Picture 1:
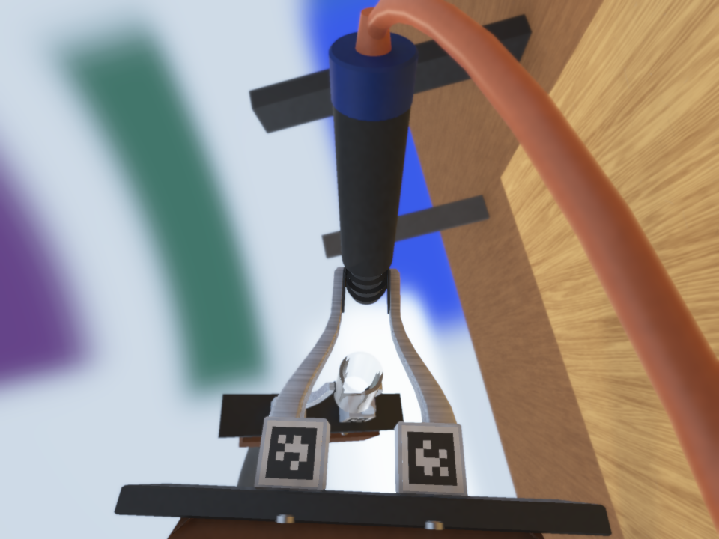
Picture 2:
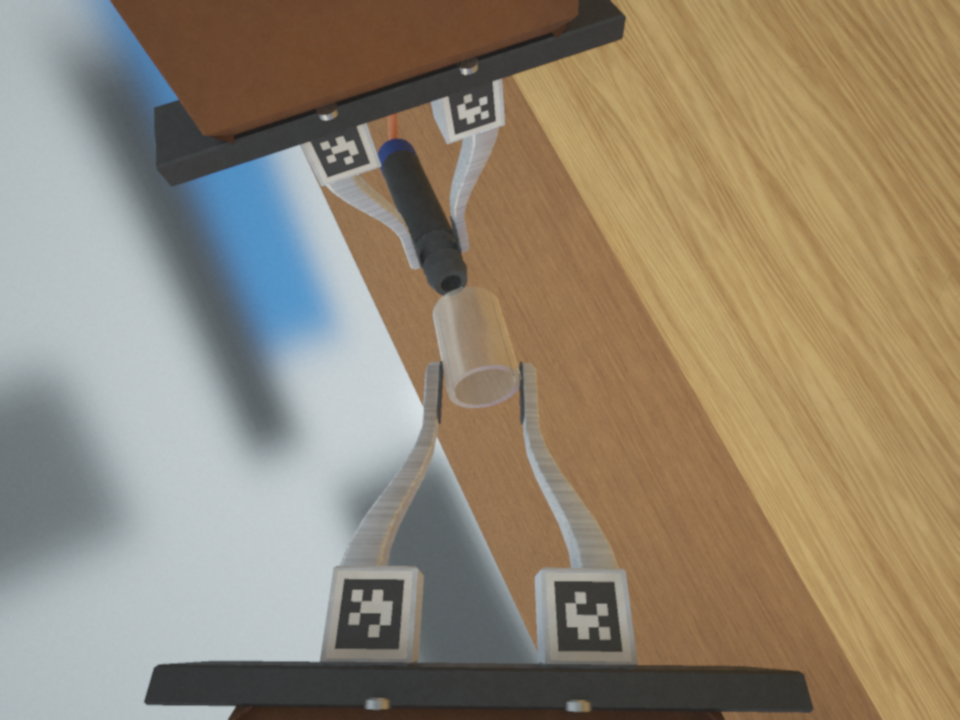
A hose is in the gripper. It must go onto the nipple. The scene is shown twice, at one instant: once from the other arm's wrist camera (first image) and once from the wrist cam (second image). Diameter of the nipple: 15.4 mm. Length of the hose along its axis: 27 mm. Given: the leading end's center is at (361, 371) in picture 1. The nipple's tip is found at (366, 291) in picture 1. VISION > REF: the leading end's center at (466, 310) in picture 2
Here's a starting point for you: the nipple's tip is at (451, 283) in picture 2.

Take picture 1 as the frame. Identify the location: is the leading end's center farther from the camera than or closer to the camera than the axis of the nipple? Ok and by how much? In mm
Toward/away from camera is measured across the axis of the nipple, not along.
19.8 mm closer
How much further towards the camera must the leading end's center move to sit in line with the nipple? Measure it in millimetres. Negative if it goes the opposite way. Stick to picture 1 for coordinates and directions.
-19.8
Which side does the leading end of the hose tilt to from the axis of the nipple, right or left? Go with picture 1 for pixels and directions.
Right
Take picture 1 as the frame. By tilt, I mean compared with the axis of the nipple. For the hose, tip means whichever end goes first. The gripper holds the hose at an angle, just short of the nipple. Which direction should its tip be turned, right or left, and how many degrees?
Left, 7 degrees
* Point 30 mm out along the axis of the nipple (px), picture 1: (365, 328)
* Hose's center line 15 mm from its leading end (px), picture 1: (356, 384)
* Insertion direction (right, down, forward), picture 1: [0.00, -0.60, -0.80]
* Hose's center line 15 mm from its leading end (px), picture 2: (476, 351)
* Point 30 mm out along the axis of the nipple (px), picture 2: (478, 346)
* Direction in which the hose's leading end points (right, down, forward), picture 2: [-0.20, -0.79, 0.58]
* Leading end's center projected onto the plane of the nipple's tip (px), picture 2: (436, 242)
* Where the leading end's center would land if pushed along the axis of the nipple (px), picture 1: (361, 338)
